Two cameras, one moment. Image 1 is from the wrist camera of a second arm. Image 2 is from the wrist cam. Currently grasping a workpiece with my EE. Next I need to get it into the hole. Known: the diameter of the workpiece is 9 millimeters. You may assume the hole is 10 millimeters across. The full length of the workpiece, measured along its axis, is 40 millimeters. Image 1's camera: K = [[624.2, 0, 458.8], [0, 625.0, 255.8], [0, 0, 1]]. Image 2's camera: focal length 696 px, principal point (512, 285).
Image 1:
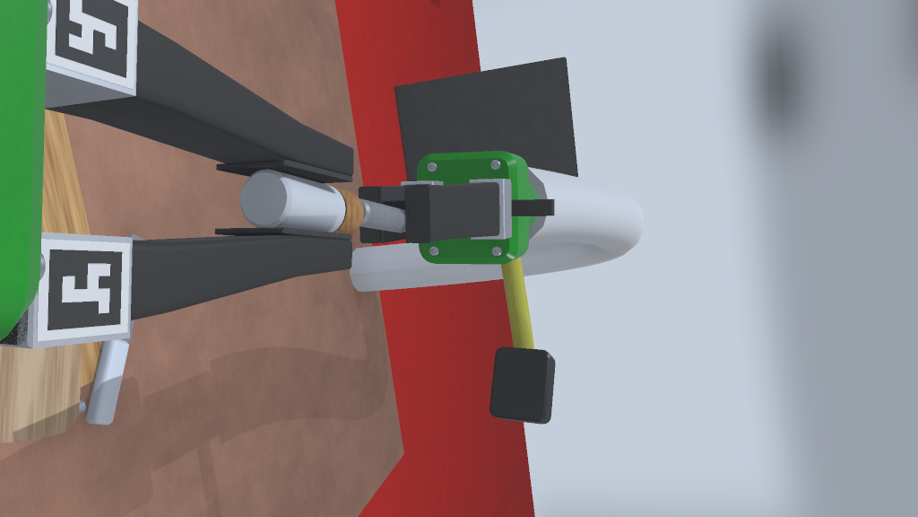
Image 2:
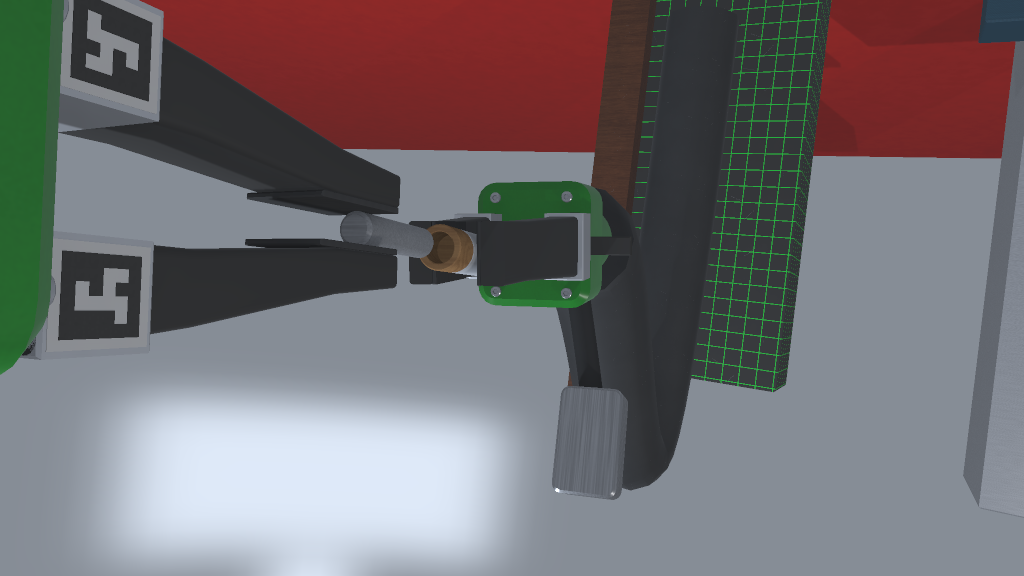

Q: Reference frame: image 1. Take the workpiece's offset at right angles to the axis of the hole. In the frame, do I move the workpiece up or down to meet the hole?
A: down
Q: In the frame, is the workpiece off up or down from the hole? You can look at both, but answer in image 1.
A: up
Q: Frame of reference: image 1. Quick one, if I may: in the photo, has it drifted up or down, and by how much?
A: Up, 1.4 mm
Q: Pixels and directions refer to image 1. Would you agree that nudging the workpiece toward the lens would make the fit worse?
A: No
